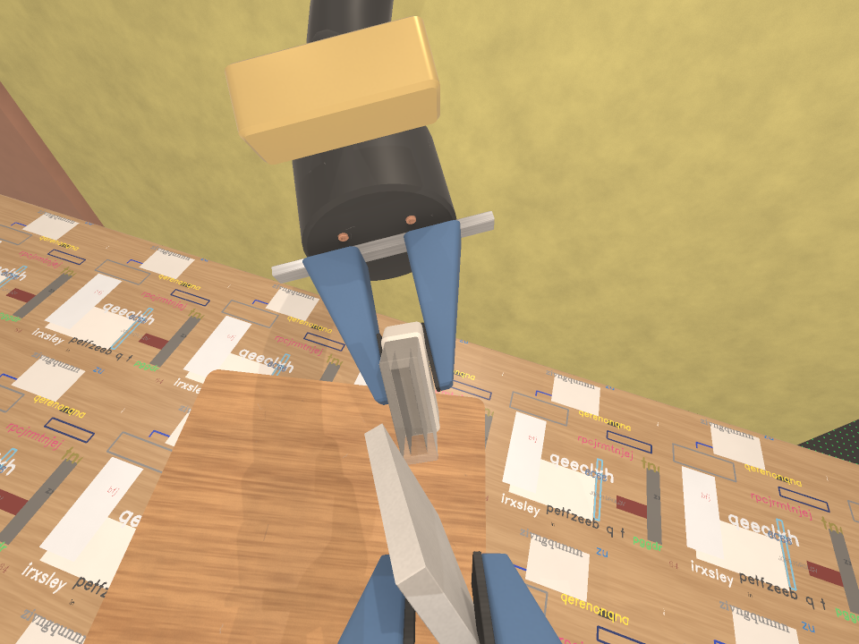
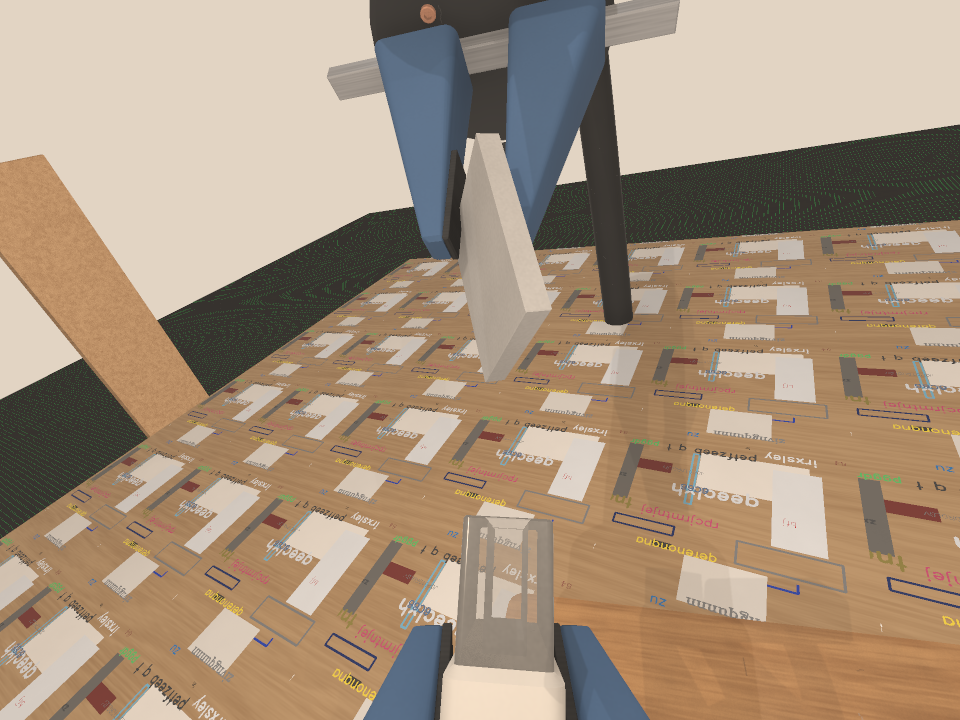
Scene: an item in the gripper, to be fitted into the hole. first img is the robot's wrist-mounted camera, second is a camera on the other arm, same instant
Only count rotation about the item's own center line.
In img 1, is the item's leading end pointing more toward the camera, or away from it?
Away
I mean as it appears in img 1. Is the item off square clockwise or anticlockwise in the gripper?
Anticlockwise
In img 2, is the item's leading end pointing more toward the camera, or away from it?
Toward
